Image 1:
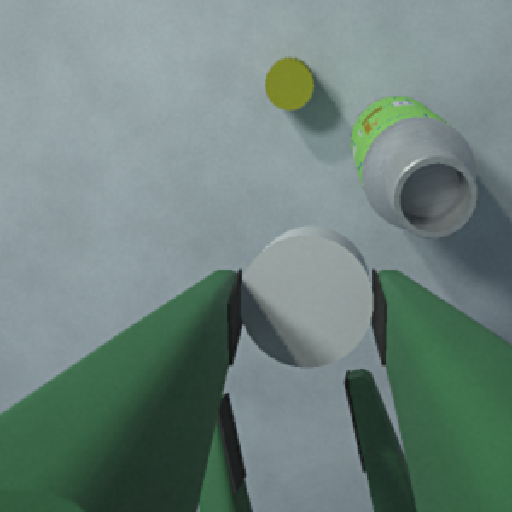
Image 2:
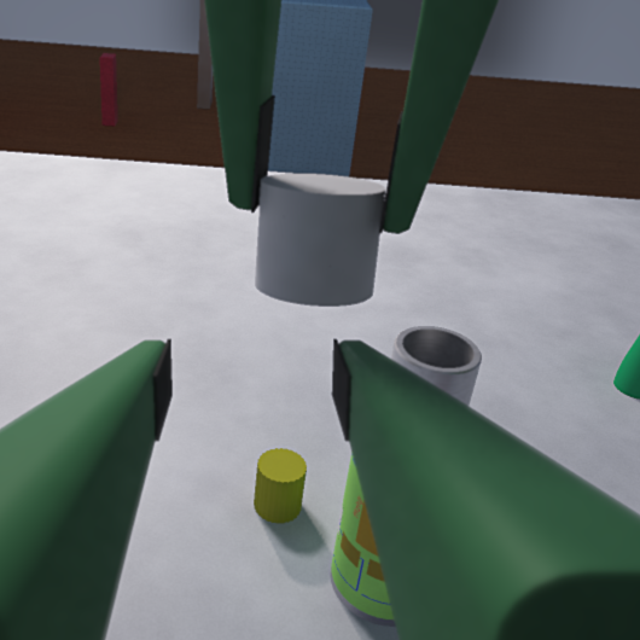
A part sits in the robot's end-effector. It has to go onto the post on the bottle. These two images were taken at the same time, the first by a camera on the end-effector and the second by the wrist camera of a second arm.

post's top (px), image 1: (435, 198)
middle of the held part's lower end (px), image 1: (311, 283)
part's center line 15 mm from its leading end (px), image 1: (309, 292)
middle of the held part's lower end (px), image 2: (313, 288)
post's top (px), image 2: (438, 347)
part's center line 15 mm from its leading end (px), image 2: (318, 236)
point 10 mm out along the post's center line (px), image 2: (444, 320)
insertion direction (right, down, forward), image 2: [-0.07, 0.85, 0.53]
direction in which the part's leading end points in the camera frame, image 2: [-0.06, 0.94, 0.34]
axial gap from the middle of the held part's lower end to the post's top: 24.1 mm
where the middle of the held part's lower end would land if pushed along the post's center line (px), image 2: (304, 358)
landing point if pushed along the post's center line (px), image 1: (311, 257)
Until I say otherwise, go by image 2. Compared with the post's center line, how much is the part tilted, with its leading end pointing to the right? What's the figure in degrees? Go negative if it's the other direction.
+3
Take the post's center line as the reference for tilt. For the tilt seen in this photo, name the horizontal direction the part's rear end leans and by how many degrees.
Left, 3°
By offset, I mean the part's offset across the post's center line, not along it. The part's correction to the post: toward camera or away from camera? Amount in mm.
Away from camera, 19.6 mm.
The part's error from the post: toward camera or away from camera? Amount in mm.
Toward camera, 19.6 mm.
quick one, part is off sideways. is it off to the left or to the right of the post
to the left
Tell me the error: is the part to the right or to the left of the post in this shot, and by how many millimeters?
To the left, 39.3 millimeters
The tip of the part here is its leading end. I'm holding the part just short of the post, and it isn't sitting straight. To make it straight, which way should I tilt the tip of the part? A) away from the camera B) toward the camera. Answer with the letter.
A
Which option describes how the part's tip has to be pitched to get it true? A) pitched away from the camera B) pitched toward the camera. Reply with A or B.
A
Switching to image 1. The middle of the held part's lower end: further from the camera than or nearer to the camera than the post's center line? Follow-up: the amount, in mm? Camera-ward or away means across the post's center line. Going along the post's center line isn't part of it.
6.4 mm further
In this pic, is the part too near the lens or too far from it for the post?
Too far
